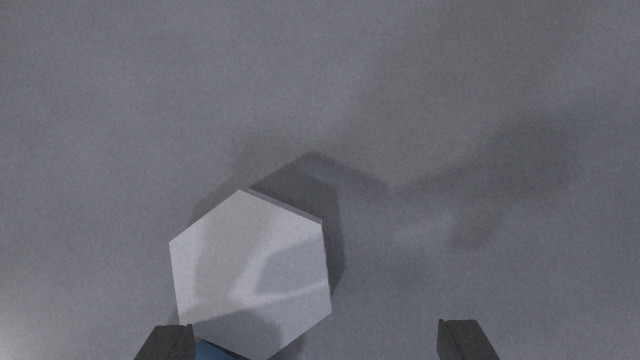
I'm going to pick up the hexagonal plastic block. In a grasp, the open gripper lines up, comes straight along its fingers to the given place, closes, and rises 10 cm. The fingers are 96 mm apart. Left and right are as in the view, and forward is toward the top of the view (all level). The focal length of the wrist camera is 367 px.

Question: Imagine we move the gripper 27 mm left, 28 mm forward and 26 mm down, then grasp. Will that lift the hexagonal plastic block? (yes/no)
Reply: yes
